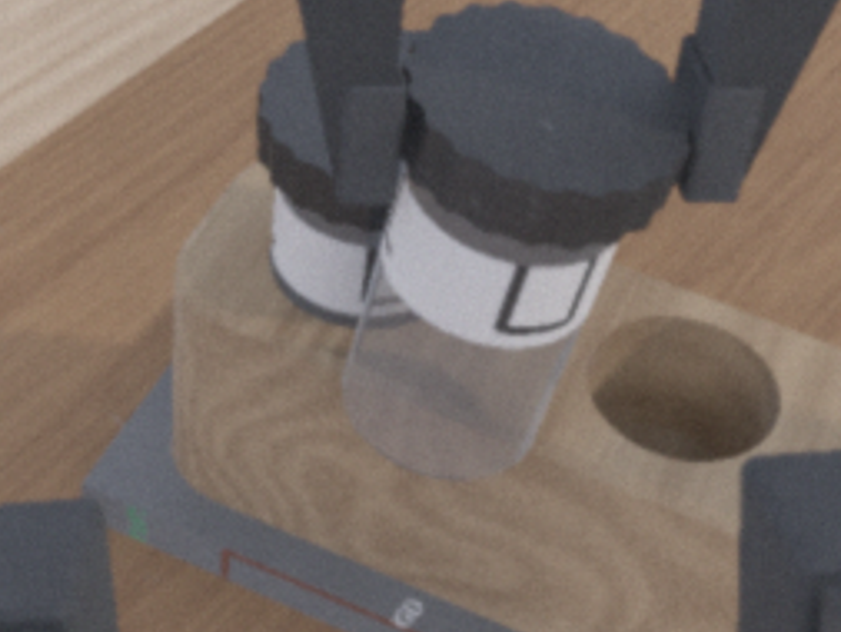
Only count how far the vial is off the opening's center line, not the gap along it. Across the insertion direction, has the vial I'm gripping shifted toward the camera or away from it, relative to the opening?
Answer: It has shifted toward the camera.

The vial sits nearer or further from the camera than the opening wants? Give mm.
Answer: Nearer, 19.0 mm.

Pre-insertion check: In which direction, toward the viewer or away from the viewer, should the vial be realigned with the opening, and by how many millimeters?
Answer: Away from the viewer, 19.0 mm

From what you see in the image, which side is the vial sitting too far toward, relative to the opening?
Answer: The left

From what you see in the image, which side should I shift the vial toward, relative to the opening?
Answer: The right

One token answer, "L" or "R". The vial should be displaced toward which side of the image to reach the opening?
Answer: R

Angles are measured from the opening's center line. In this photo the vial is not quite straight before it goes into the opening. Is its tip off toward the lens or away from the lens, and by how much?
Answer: Toward the lens, 3°

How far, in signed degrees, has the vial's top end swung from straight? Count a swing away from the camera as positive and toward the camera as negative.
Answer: +3°

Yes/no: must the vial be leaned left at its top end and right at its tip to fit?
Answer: yes

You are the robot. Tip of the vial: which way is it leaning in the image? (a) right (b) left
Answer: b
